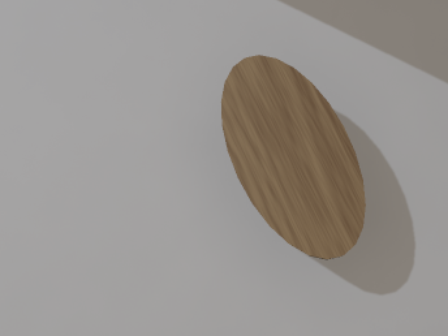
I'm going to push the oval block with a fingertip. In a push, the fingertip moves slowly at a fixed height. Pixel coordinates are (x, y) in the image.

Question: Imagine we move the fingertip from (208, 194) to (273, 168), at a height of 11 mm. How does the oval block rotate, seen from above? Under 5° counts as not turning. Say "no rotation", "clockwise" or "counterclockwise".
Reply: no rotation
